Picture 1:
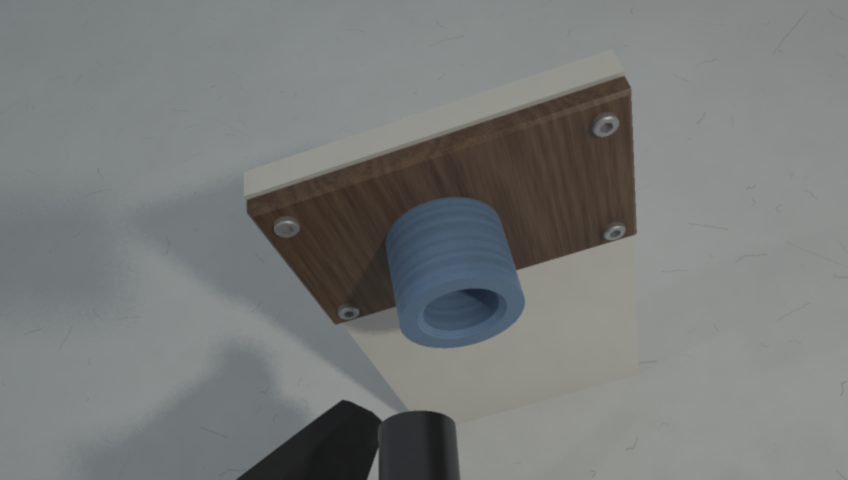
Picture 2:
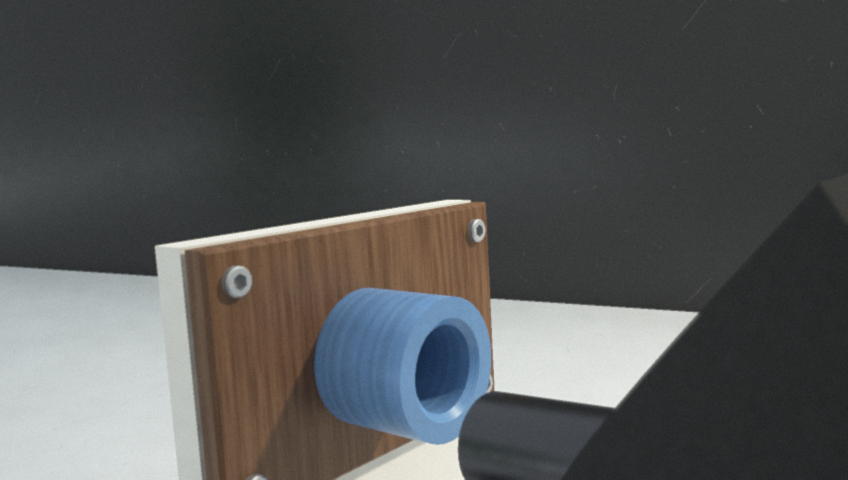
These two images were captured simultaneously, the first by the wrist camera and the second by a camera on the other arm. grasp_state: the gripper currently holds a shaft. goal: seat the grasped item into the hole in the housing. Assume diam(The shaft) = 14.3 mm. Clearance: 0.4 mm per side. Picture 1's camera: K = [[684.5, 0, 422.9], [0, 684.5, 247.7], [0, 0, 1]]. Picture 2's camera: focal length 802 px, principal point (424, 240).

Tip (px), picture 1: (417, 428)
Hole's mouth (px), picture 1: (462, 314)
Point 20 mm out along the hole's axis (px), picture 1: (485, 410)
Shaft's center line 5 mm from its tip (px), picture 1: (418, 454)
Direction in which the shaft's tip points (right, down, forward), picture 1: [-0.05, -0.76, 0.65]
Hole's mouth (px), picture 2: (448, 370)
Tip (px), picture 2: (492, 442)
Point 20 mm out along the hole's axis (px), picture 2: (553, 388)
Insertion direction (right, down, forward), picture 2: [-0.77, -0.04, 0.64]
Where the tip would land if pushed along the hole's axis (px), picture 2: (396, 419)
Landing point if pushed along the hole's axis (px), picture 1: (402, 344)

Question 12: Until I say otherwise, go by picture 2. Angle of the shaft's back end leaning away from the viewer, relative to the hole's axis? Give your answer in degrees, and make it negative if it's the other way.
-7

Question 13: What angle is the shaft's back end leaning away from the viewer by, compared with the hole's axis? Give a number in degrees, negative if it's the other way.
-7

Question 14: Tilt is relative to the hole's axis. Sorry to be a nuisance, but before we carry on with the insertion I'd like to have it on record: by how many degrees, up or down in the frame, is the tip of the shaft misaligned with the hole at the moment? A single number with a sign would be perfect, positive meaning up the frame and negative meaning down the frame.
-2°

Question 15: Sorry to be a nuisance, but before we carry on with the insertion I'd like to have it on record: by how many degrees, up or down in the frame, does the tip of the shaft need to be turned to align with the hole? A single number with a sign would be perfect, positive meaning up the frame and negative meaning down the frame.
+2°

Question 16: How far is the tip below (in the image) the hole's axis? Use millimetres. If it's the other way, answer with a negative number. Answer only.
9.2

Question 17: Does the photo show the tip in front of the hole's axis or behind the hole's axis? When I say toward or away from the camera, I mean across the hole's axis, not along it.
In front

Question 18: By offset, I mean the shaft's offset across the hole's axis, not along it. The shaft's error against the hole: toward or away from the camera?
Toward

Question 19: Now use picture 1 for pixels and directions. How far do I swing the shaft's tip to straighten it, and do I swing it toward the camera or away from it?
4°, toward the camera

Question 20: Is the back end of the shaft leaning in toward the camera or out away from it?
toward
